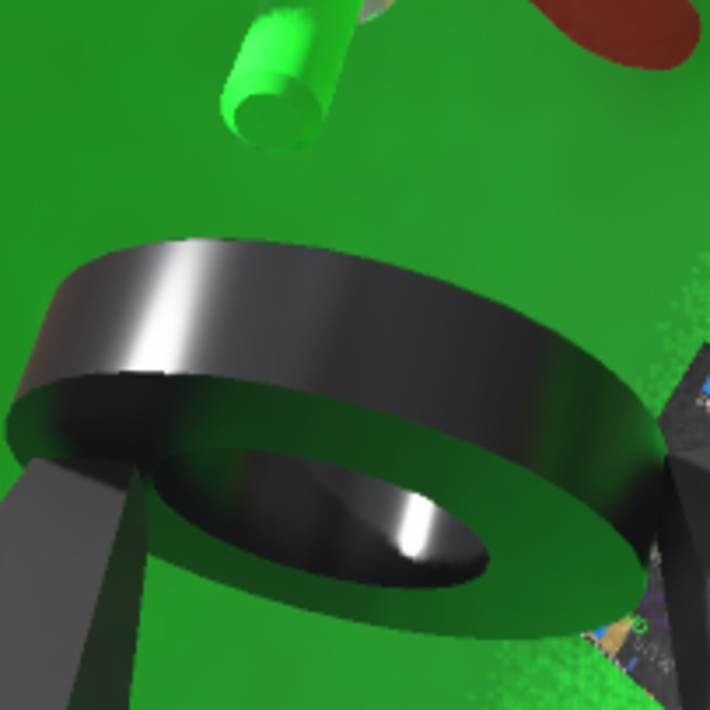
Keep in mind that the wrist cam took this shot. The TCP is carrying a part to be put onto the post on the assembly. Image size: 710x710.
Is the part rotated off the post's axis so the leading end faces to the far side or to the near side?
Near side
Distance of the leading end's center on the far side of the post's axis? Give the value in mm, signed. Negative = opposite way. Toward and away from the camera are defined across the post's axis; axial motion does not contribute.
2.4
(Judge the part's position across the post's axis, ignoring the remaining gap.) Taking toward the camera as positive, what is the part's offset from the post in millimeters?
-2.4 mm
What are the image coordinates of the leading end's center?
[351, 400]
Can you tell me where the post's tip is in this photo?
[268, 122]
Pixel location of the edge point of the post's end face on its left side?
[234, 111]
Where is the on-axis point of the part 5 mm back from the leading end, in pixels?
[329, 484]
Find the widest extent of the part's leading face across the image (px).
633
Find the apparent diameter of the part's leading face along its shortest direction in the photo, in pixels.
248
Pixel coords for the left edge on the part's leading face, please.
[50, 311]
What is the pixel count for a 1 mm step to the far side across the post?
12.4
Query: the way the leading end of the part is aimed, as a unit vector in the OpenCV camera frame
[0.24, -0.84, 0.48]
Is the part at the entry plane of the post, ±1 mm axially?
No
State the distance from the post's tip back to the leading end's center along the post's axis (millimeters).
18.1
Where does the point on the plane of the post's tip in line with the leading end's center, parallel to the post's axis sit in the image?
[403, 195]
